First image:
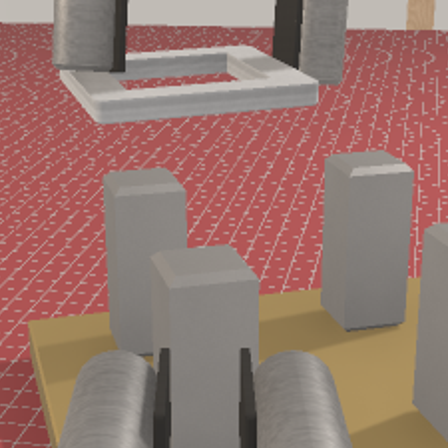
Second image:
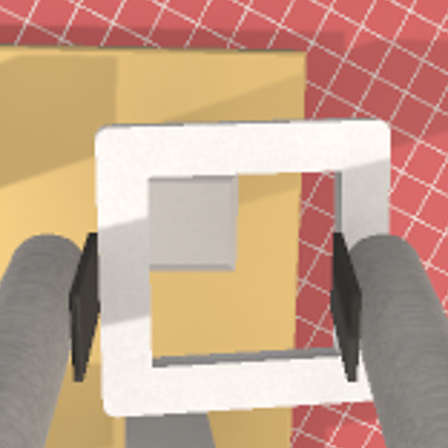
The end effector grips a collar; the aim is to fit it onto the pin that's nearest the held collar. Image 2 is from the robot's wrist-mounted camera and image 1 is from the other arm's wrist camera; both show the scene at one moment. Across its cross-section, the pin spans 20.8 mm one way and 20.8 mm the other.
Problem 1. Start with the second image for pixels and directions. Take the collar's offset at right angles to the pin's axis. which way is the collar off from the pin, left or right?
right

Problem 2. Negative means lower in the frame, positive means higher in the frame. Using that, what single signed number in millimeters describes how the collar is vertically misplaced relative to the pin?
+3.2 mm

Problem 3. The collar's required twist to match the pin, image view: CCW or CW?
CW

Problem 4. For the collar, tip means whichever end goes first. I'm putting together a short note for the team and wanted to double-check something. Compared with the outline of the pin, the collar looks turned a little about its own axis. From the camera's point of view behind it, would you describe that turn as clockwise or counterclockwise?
Counterclockwise

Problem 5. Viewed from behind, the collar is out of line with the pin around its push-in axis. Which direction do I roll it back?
Clockwise
